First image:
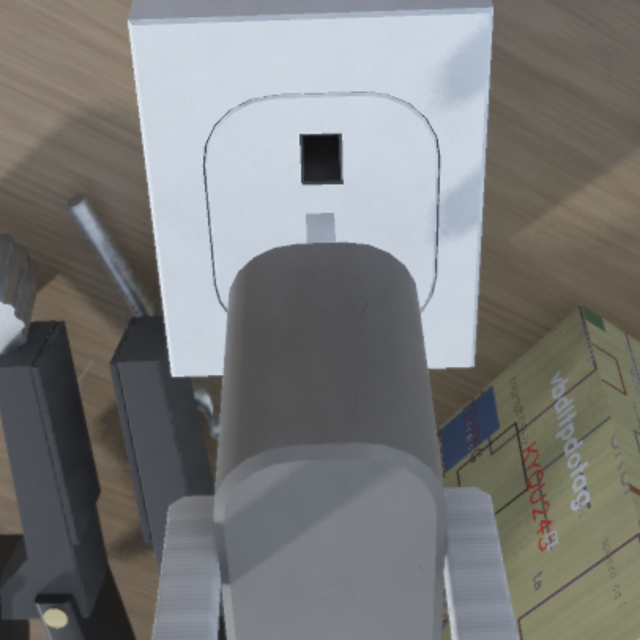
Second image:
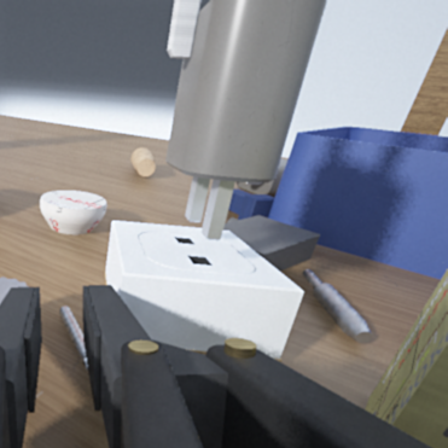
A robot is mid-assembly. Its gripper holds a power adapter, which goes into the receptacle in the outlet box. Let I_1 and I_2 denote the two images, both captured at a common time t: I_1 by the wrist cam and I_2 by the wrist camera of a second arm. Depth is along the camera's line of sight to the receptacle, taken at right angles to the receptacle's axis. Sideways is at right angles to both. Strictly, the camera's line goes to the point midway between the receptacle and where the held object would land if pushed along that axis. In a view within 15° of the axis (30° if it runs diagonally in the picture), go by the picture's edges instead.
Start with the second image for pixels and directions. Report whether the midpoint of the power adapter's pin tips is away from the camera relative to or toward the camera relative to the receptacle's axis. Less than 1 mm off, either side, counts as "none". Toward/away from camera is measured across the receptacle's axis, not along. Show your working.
The second image: tip at (200, 228), receptacle at (191, 249)
The first image: tip at (322, 293), receptacle at (323, 223)
Let g be the gap along the axis, d the offset away from the second image's camera, and s the offset to the right in the second image
s ≈ 1.4 mm
In the second image it looks 7.3 mm out along the axis: 0.96 g + 0.27 d = 7.3
In the first image it looks 10.3 mm out along the axis: 0.53 g - 0.81 d + 0.25 s = 10.3
Solving: g = 9.3 mm, d = -6.2 mm
Answer: Toward
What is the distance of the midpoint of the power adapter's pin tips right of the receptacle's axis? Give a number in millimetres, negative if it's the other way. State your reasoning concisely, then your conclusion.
Tip at (200, 228), receptacle at (191, 249)
Gap along the axis ≈ 9.3 mm
Pushed straight in, it lands at (194, 255)
Its miss has a component of 4.2 px right
Scale that way ≈ 3.1 px/mm
Offset = 4.2 / 3.1 = 1.4 mm
Answer: 1.4
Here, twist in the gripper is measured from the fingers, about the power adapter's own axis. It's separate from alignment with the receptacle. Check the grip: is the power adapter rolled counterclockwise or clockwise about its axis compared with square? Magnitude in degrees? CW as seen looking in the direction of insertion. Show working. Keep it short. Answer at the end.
Across its tip, its midline runs from (194, 227) to (207, 228)
Square in the fingers, that would run from (194, 227) to (207, 228)
So it's rolled about 0°
Answer: 0°
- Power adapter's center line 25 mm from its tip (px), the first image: (326, 400)
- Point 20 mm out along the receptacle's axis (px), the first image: (326, 300)
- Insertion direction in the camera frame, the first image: [-0.02, -0.60, 0.80]
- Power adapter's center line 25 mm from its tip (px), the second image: (219, 145)
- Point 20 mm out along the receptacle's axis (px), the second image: (204, 191)
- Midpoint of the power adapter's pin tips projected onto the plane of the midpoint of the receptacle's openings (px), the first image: (321, 258)
